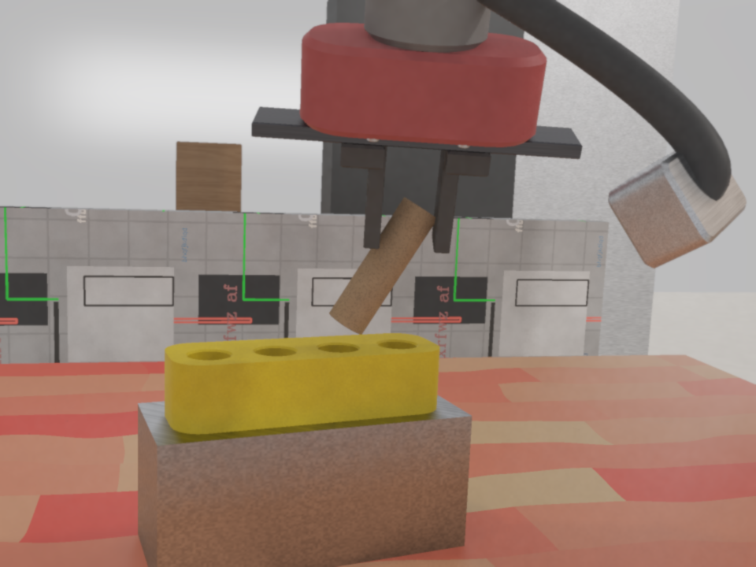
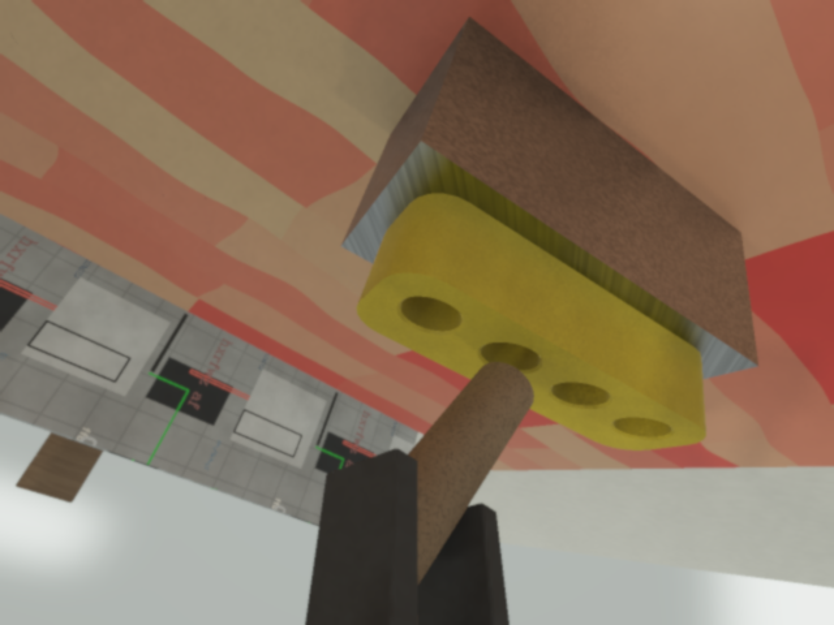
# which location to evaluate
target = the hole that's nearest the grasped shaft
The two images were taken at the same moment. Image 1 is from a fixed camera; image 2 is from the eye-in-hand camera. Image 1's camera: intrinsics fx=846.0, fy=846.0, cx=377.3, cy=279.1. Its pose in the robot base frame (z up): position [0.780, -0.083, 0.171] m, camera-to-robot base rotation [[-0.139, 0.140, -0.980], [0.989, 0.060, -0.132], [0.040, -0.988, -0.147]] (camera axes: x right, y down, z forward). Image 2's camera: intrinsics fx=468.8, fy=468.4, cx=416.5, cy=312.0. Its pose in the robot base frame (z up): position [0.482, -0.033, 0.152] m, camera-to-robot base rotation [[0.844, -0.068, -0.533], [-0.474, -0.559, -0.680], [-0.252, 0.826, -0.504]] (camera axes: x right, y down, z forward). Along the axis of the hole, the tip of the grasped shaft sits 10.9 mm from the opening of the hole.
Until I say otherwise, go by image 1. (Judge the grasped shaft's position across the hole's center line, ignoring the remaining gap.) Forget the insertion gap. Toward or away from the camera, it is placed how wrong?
Too much toward the camera
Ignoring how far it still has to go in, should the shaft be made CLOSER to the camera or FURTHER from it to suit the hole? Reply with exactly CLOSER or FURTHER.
FURTHER
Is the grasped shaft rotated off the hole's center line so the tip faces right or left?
Left
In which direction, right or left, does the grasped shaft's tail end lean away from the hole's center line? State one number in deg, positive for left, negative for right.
-31
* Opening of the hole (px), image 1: (338, 347)
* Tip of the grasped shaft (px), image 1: (345, 323)
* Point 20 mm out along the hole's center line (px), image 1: (339, 301)
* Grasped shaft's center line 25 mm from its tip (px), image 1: (377, 274)
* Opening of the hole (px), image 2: (509, 358)
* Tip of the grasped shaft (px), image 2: (504, 388)
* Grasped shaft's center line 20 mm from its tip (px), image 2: (470, 434)
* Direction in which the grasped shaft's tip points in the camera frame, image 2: [0.54, -0.44, 0.72]
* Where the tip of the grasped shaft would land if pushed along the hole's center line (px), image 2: (510, 353)
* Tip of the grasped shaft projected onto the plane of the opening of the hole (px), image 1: (344, 348)
